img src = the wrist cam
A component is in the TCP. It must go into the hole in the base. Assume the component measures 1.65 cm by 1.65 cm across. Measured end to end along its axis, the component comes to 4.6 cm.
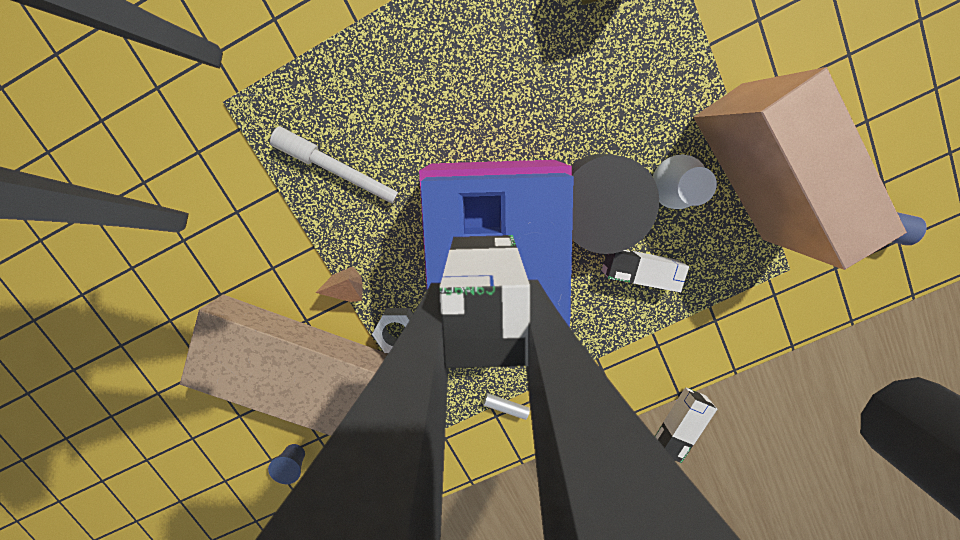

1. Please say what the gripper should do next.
It's lined up and straight, so push it straight in.
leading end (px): (483, 264)
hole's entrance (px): (482, 215)
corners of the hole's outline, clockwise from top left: (462, 197), (500, 196), (501, 233), (463, 235)
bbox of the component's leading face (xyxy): [453, 234, 513, 292]
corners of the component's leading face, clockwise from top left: (453, 236), (512, 234), (513, 291), (455, 292)
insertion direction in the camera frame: [0.00, -0.27, 0.96]
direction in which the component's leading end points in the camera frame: [0.00, -0.27, 0.96]
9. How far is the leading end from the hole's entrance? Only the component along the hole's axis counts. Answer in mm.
Unclear from nearly end-on: probably 79 to 102 mm. A look from the side would help.
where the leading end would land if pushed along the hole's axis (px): (482, 215)
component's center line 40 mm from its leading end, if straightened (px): (485, 316)
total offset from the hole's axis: 0 mm
